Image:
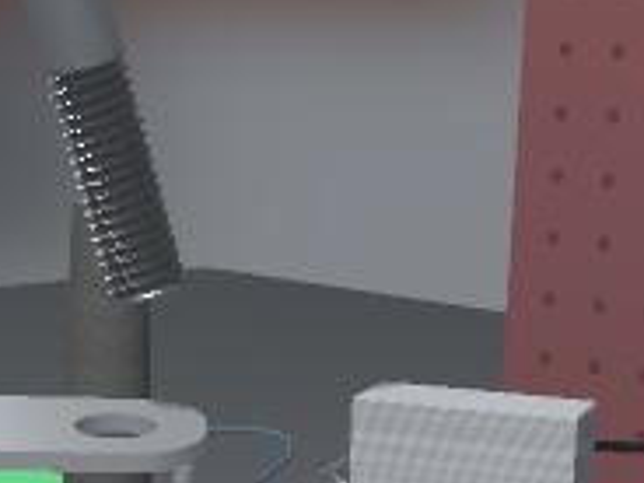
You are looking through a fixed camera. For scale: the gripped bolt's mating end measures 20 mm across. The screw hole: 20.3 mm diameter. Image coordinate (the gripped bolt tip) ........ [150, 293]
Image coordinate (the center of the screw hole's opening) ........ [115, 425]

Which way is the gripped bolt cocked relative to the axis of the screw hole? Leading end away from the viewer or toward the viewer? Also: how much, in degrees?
toward, 3 degrees
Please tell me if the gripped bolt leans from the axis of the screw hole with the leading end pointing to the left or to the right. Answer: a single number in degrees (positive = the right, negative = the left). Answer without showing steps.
16
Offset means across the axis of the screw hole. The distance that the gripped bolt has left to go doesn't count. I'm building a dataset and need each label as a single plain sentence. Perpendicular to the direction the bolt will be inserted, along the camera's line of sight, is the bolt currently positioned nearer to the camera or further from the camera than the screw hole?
It is positioned further from the camera.
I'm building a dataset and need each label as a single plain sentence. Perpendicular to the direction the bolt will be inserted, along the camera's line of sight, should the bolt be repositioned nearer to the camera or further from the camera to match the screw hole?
It should be repositioned nearer to the camera.
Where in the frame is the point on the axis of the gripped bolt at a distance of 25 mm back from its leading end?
[122, 192]
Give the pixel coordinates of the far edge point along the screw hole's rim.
[115, 413]
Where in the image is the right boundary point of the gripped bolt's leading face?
[186, 283]
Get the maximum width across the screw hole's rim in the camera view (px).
83 px
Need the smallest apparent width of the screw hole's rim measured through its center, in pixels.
25 px
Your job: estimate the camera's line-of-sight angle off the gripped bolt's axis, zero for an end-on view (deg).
80 degrees
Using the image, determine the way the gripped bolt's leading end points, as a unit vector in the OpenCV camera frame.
[0.24, 0.91, 0.34]
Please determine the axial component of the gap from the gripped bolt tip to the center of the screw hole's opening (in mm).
31 mm
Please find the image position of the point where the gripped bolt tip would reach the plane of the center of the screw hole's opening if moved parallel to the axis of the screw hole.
[149, 415]
